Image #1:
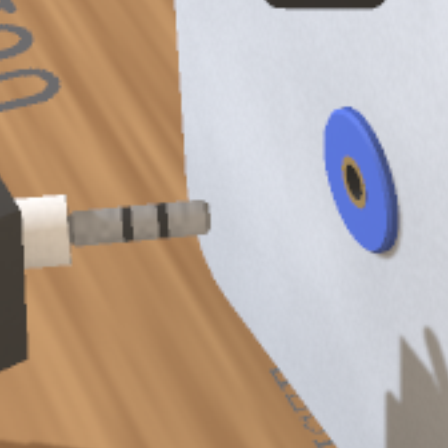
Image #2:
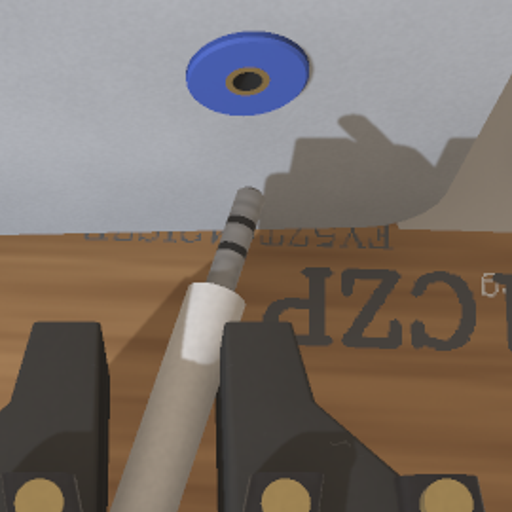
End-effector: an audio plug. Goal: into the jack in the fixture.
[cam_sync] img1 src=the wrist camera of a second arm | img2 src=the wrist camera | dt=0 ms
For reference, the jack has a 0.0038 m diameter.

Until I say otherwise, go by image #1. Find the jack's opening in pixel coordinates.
[354, 182]

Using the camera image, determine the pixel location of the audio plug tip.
[209, 216]

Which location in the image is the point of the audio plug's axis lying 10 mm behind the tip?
[109, 225]

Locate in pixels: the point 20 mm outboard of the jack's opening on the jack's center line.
[173, 235]

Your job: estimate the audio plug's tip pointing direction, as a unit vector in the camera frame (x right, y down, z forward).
[0.99, -0.08, 0.10]

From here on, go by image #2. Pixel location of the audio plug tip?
[252, 192]

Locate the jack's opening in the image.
[247, 81]

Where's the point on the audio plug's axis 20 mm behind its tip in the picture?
[200, 343]

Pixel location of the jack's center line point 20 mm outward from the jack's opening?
[252, 227]

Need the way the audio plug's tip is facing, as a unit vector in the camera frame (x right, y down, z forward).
[0.32, -0.92, 0.23]

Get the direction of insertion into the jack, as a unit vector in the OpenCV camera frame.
[0.00, -0.97, 0.25]

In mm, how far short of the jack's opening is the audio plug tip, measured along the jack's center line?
16.0 mm

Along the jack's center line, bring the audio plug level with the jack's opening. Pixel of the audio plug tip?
[248, 76]

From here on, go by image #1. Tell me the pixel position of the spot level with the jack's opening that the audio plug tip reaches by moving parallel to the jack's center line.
[354, 174]

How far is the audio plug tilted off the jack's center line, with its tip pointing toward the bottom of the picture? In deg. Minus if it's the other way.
11

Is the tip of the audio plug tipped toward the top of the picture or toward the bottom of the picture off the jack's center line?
Down

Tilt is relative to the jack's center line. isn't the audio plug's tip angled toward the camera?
yes
